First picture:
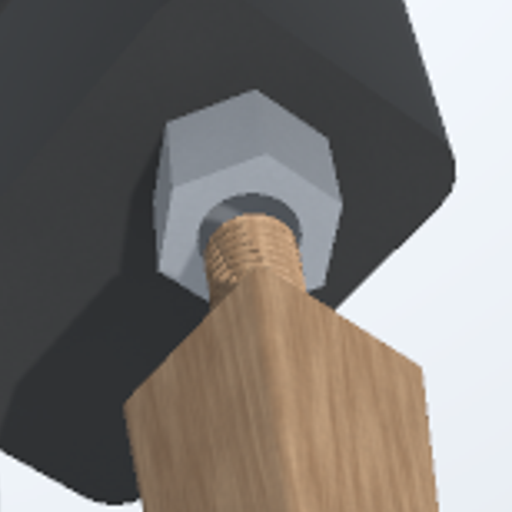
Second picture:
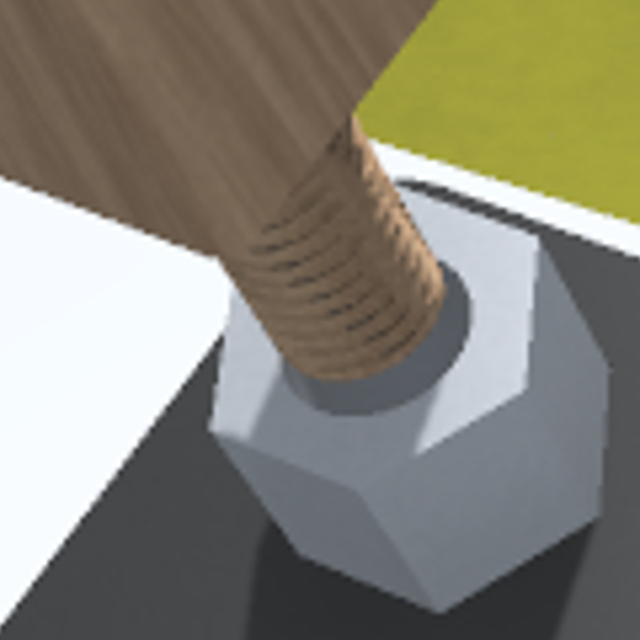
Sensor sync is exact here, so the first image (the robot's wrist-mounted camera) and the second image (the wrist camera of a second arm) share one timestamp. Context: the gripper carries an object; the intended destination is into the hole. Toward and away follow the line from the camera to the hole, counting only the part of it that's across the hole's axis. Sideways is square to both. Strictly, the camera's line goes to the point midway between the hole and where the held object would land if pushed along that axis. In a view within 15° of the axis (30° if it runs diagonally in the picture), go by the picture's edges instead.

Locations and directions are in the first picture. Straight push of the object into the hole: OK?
Yes. It's lined up and straight, so push it straight in.
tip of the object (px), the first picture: (251, 251)
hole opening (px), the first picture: (249, 237)
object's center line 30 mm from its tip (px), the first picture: (279, 435)
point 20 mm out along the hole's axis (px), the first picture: (266, 352)
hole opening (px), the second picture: (376, 332)
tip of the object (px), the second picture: (360, 310)
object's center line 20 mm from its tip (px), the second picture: (222, 86)
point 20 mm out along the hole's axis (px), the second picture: (238, 113)
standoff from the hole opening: 2.4 mm
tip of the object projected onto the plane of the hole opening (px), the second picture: (376, 334)
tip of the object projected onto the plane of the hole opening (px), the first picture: (249, 239)

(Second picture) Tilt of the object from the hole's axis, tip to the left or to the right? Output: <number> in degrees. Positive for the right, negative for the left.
0
